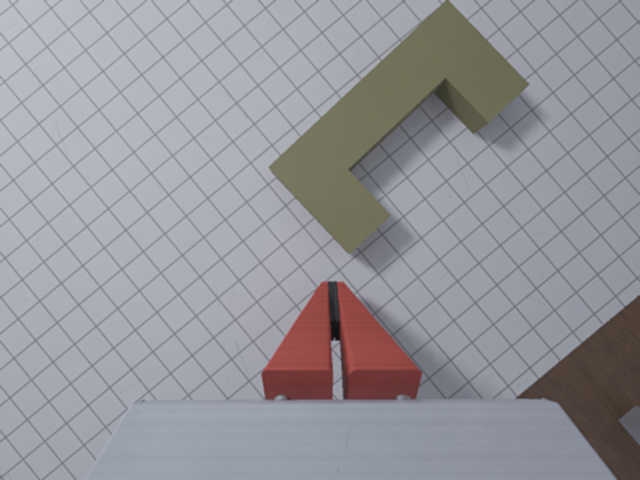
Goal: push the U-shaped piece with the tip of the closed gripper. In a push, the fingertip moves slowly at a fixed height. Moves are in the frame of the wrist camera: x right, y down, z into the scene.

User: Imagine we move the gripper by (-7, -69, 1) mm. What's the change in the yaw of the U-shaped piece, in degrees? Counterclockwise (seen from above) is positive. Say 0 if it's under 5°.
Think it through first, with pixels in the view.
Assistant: The push goes from (332, 290) to (319, 159).
In the view, it goes mostly up.
The center of mass is at (387, 123).
The push's line passes left of the center of mass.
Pushing up, left of the center of mass, turns it clockwise.
Answer: -15
